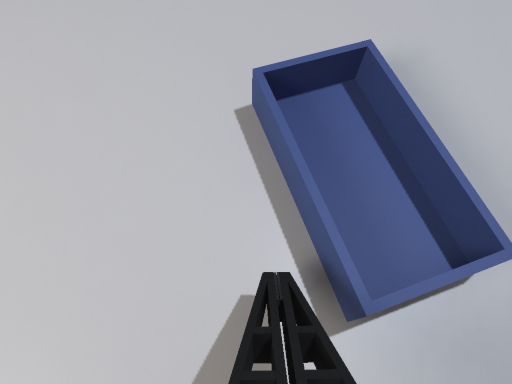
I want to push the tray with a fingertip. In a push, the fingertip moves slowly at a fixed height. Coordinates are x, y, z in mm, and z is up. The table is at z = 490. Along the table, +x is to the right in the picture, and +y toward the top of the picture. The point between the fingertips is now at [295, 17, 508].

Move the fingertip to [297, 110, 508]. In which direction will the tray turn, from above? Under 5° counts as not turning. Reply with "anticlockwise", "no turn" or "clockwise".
clockwise

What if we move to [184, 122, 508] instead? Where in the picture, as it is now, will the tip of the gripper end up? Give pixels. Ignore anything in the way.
[50, 68]

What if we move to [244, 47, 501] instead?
[153, 213]

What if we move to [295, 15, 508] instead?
[276, 289]
